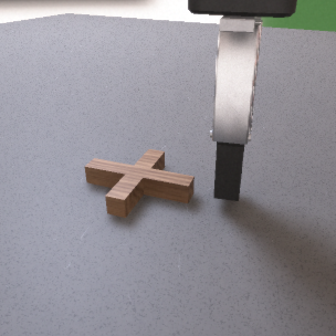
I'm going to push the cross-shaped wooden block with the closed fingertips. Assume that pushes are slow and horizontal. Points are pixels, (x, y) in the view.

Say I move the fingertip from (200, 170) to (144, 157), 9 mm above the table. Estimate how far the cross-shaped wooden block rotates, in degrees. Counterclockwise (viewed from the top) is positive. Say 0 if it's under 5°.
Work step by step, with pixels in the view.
In the view, it goes mostly left.
The center of mass is at (138, 179).
The push's line passes above the center of mass.
Pushing left, above the center of mass, turns it counterclockwise.
Answer: 31
